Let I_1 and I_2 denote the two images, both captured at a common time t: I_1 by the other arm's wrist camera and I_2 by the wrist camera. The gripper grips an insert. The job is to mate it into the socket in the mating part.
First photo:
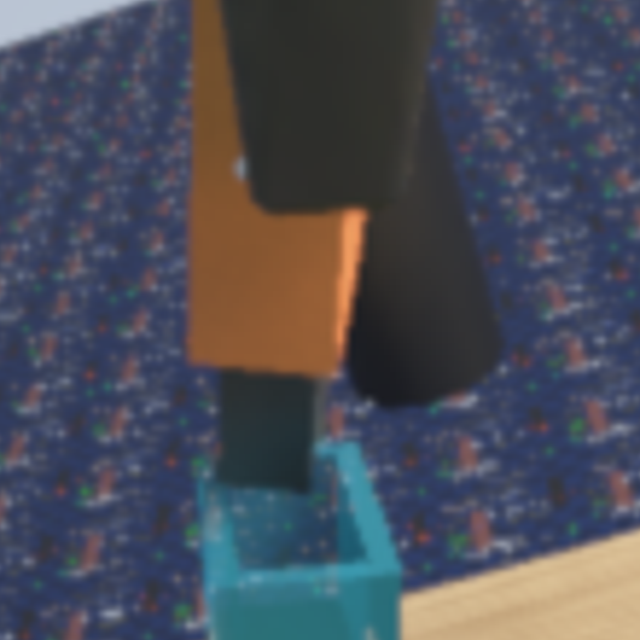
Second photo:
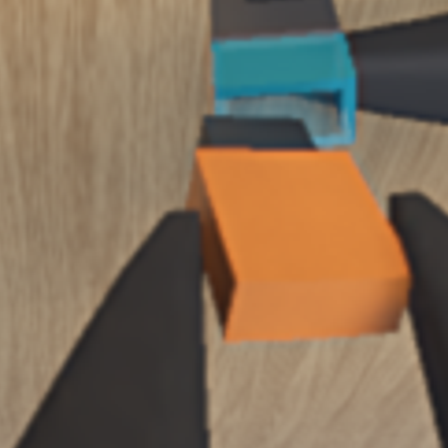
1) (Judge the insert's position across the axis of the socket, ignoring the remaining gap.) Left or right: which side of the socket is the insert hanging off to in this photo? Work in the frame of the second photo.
left
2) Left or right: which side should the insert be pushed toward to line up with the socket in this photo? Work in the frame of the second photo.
right
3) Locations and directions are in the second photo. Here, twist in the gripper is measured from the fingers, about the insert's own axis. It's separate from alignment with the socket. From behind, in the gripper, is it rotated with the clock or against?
with
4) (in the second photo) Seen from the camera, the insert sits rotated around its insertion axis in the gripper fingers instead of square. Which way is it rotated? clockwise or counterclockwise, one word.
clockwise
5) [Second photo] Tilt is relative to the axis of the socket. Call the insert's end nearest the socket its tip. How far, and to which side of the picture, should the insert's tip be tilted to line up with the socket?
9° to the right
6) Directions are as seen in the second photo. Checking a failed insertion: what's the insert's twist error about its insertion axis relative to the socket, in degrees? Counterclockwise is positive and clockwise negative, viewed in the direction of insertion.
-13°
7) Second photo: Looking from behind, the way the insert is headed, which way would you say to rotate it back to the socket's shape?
Counterclockwise.
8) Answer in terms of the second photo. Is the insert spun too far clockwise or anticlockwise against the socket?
clockwise
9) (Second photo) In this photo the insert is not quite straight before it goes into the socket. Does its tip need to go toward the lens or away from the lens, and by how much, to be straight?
Toward the lens, 2°
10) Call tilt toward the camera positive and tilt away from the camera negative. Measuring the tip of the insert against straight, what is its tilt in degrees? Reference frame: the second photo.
-2°
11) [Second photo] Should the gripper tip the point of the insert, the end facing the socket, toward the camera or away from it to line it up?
Toward the camera
